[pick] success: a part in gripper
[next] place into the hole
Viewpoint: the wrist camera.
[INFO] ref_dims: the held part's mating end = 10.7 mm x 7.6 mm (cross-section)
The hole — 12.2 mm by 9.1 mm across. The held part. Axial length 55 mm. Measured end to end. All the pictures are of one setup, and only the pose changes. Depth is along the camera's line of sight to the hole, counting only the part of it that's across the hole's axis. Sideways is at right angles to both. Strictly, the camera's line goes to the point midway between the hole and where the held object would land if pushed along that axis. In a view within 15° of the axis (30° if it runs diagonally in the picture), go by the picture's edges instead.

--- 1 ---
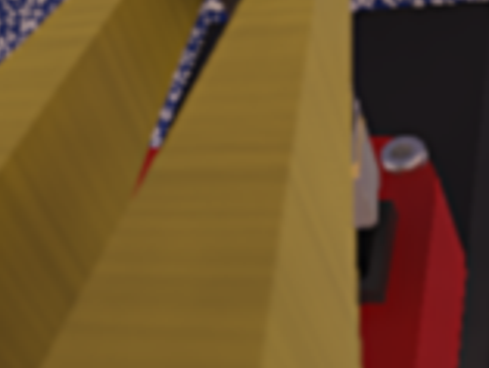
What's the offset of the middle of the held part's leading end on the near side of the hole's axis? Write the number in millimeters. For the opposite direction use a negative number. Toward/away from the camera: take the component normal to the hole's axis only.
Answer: -3.8
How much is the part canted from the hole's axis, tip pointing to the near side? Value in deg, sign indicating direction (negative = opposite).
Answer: 2
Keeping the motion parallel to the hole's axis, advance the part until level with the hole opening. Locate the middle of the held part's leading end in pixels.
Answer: (357, 215)
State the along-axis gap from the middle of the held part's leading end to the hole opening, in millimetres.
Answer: 3.2 mm

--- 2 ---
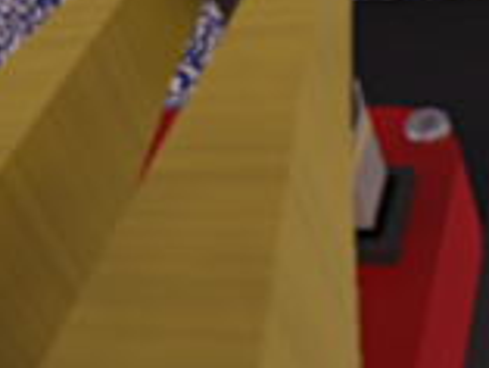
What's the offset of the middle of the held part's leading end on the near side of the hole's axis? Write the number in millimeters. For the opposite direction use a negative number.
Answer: -0.3
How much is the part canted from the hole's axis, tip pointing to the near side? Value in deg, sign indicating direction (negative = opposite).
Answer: 0
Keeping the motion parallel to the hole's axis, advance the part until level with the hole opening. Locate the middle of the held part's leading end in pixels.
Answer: (355, 206)
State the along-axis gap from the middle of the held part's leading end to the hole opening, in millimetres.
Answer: 1.3 mm

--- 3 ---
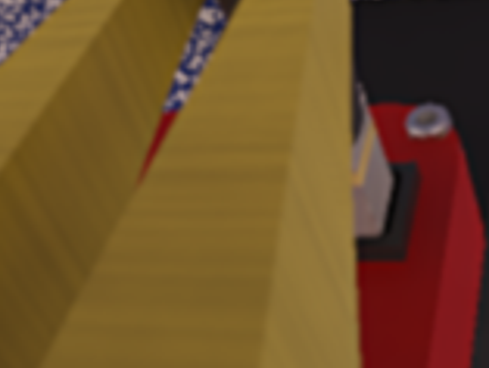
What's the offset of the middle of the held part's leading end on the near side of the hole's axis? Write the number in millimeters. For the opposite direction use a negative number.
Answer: 1.6
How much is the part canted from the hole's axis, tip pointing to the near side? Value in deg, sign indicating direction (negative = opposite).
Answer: 3
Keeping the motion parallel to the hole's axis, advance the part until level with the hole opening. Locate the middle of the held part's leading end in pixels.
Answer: (362, 212)
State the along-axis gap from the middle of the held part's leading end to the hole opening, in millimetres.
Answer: 0.8 mm

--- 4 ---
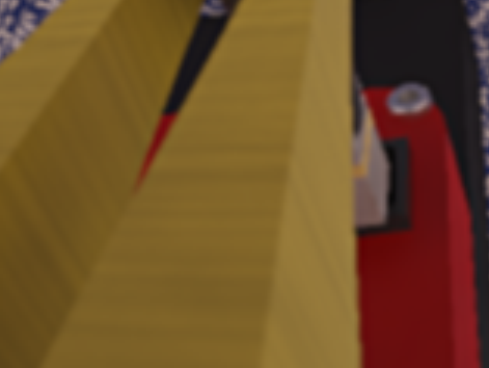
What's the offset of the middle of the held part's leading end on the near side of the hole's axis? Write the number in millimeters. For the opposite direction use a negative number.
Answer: 5.3
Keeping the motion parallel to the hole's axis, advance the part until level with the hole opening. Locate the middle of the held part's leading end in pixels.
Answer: (364, 207)
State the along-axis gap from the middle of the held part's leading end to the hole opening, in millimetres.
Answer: 1.8 mm

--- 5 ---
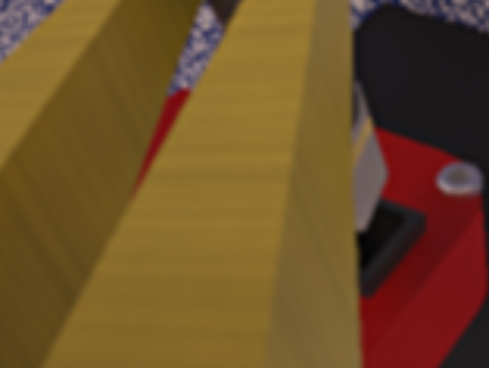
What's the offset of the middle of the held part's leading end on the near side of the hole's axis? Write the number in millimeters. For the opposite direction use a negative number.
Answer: 2.2
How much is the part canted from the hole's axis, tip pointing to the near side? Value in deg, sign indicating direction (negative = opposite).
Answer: -1
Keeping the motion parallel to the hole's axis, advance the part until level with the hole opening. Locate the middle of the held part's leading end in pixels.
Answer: (359, 244)
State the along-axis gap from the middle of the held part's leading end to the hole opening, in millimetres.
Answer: 8.7 mm

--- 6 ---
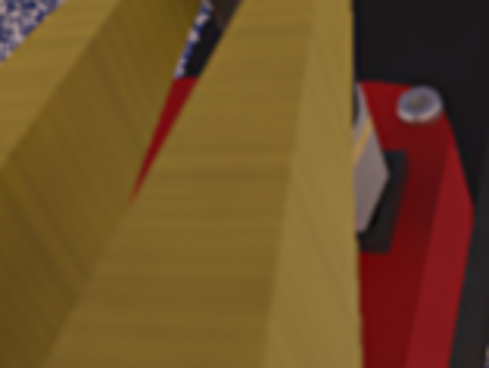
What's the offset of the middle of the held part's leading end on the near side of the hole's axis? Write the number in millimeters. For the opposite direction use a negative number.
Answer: 2.0
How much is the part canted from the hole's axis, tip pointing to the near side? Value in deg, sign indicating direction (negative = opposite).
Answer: 6
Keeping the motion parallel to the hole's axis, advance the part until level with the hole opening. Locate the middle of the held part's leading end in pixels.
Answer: (352, 203)
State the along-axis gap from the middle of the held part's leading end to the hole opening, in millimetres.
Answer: 0.8 mm

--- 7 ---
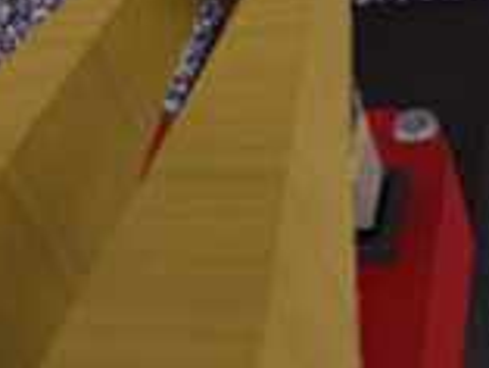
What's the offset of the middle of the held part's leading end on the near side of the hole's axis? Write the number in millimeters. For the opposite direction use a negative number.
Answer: 0.0
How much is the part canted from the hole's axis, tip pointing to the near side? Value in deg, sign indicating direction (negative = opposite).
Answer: 0
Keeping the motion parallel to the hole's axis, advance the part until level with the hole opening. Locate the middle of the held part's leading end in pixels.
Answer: (354, 208)
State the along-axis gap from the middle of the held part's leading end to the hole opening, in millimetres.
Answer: 1.6 mm

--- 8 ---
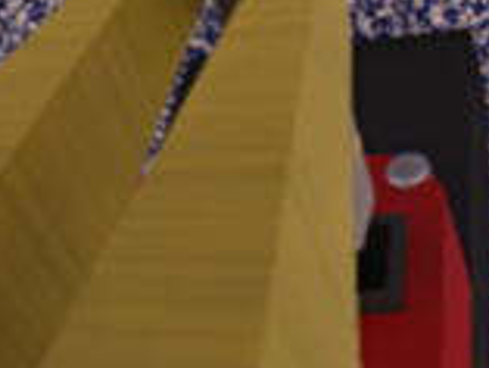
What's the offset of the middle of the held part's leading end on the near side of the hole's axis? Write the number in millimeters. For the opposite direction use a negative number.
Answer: 0.3
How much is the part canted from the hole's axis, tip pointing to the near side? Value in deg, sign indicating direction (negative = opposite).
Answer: 6
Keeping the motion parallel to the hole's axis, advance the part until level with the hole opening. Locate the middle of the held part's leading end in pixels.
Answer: (355, 260)
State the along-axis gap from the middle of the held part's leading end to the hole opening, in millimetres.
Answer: 7.4 mm
